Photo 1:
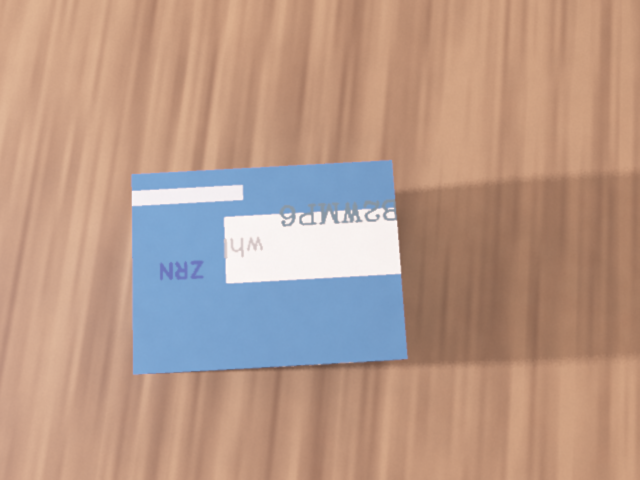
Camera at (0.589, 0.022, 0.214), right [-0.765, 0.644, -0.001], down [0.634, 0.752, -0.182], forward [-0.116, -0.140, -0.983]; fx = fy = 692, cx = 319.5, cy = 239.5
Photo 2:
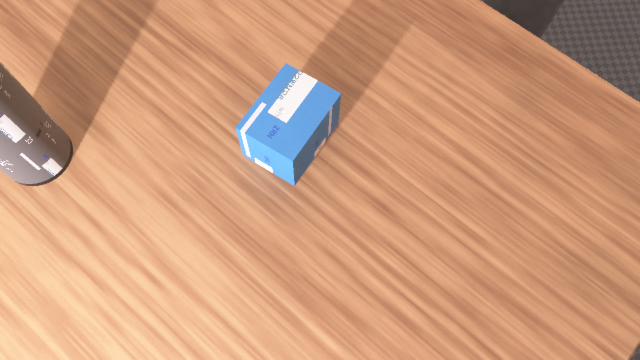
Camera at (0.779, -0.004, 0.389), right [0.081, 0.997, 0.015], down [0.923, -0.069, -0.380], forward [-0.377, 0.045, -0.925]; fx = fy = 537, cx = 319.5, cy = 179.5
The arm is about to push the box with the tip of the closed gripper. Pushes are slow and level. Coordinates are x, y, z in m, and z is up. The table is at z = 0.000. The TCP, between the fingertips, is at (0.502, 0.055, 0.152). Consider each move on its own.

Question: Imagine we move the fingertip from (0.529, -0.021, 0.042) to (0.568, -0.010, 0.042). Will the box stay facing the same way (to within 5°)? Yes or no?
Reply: No

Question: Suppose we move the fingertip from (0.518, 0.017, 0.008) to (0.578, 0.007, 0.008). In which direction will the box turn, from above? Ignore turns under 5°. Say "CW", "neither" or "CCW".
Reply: CW

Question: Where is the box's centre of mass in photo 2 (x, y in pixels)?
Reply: (290, 125)

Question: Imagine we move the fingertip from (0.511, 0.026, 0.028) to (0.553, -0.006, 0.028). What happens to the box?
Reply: It slides, and turns counterclockwise by about 5° (seen from above).

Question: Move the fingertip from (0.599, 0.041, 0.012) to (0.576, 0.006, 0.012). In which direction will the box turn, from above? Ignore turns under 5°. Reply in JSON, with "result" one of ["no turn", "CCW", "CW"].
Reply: {"result": "CCW"}

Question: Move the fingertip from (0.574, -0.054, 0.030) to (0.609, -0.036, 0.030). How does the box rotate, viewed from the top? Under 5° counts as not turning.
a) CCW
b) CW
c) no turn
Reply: a
